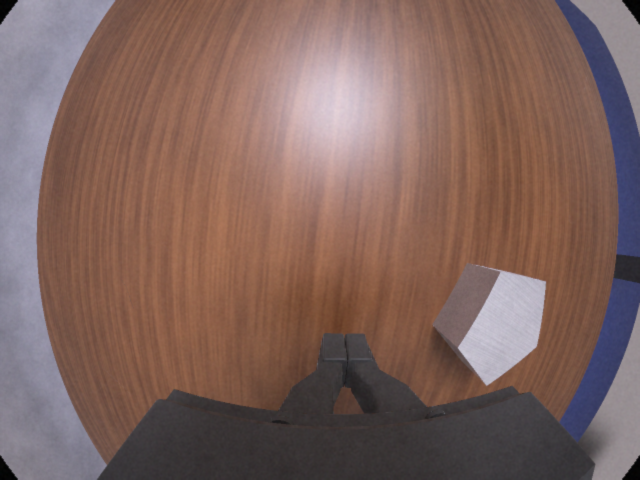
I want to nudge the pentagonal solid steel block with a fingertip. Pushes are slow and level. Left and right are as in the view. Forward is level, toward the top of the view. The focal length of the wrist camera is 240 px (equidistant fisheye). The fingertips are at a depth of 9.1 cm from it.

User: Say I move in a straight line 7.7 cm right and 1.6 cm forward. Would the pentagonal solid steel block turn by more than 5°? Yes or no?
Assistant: Yes
